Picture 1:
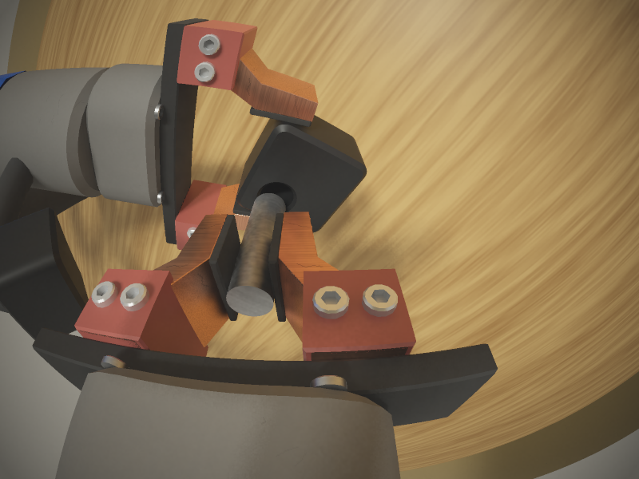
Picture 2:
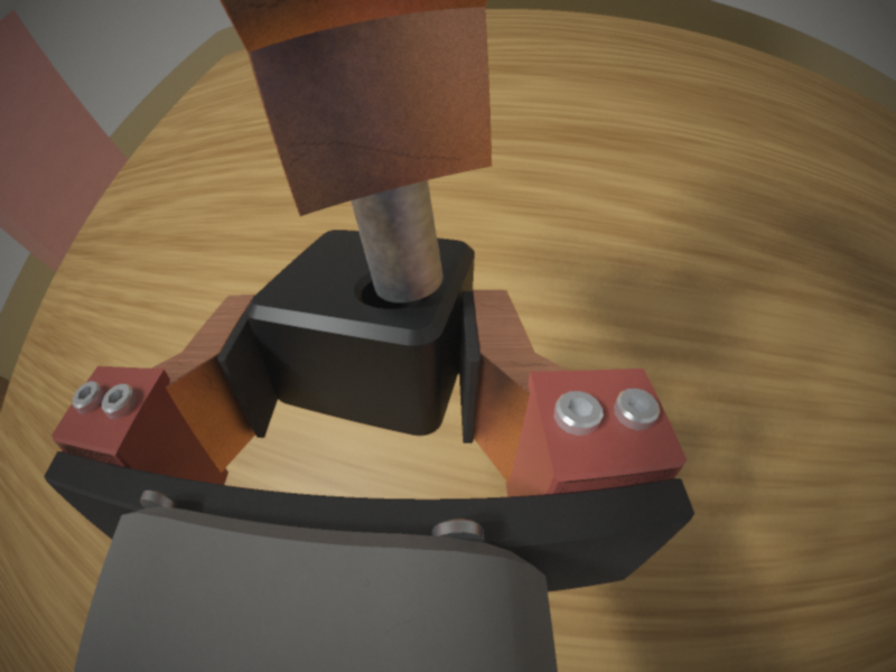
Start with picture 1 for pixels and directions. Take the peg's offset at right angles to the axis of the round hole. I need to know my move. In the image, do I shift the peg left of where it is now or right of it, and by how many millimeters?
Right of it, 2 mm

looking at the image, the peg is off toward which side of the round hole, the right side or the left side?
the left side

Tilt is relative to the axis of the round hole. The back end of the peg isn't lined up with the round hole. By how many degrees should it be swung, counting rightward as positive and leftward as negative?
+4°

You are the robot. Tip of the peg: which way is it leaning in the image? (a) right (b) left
a

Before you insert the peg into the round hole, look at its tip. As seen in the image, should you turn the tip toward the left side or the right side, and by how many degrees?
The left side, 4 degrees

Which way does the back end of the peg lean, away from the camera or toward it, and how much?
Toward the camera, 8 degrees.

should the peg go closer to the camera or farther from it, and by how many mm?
closer to the camera, 2 mm
